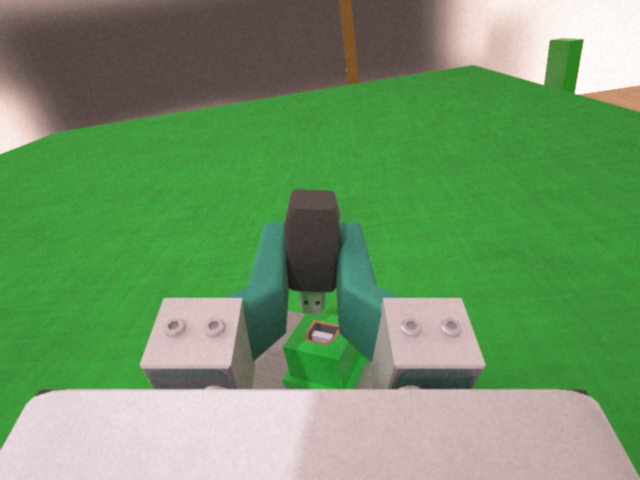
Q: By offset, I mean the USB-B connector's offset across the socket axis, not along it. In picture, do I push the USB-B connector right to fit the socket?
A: Yes
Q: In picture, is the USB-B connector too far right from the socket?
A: No
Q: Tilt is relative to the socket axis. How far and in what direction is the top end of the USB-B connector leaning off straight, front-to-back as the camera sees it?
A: 14° toward the camera
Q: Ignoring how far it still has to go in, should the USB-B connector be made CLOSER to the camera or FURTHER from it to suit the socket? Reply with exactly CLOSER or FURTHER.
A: CLOSER
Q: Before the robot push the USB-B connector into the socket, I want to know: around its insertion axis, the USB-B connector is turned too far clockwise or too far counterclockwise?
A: Too far counterclockwise
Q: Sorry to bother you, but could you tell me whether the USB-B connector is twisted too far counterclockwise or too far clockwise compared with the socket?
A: Counterclockwise
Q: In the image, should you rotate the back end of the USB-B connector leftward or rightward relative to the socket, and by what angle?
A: Leftward, 7°
